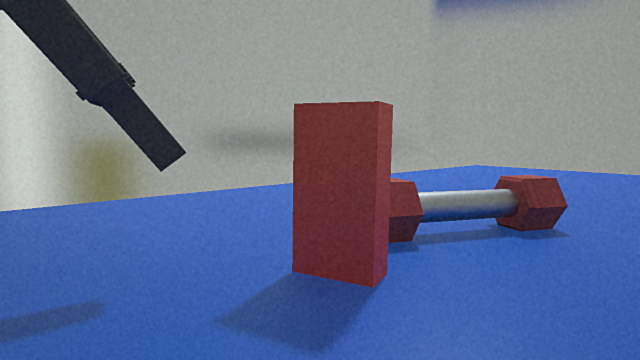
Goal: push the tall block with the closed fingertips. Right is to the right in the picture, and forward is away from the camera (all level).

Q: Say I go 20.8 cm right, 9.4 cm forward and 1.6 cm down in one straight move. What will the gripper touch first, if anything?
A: The tall block
